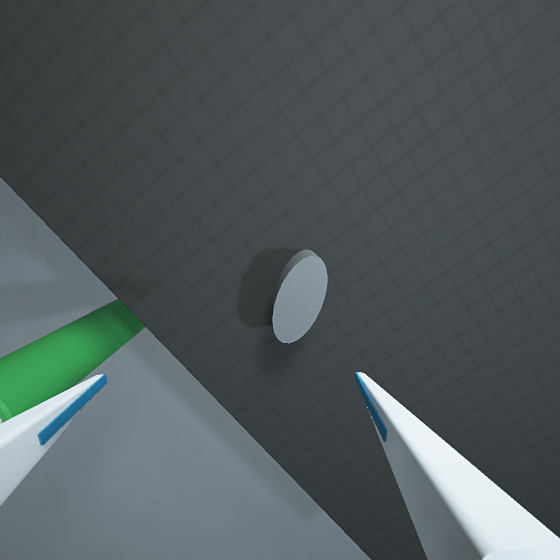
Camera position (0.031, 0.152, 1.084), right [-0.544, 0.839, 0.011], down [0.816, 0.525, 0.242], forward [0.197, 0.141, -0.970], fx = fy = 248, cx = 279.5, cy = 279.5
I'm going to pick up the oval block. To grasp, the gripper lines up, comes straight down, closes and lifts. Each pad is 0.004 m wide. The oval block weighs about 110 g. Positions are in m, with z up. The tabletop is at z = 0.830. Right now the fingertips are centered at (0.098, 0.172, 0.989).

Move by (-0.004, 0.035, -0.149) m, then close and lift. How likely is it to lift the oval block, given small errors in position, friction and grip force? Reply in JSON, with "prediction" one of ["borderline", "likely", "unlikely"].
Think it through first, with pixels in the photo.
Open fingertips: (236, 300) and (340, 299)
Their height above the table: 0.010 m
Way in: clear.
The fingers overlap it by 0.034 m from their tips.
Width at the pads: 0.043 m
Once gripped, the pads press on it about 10° from head-on.
Weight: about 110 g
Center of mass: (297, 294), 0.011 m horizontally from the middle of where it's gripped
The pads can hold that.
Answer: {"prediction": "likely"}

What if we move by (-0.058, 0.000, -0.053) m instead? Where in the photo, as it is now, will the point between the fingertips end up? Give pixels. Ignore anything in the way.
(296, 250)

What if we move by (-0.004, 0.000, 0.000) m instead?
(236, 369)

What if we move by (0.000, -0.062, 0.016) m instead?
(65, 320)

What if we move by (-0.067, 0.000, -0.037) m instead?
(308, 240)
